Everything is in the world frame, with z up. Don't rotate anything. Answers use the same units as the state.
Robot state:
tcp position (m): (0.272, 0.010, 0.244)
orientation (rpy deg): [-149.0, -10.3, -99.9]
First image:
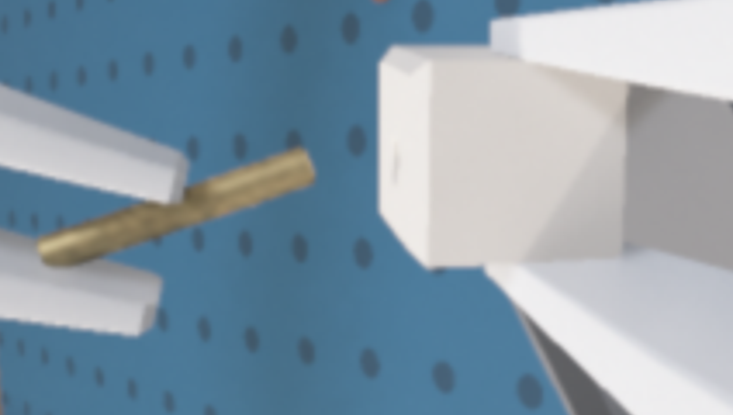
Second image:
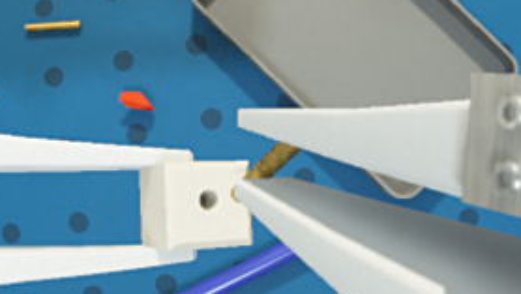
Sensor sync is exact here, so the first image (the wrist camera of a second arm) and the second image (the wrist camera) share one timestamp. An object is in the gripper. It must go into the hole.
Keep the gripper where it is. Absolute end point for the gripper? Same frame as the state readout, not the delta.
(0.272, 0.010, 0.244)
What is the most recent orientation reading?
[-149.0, -10.3, -99.9]
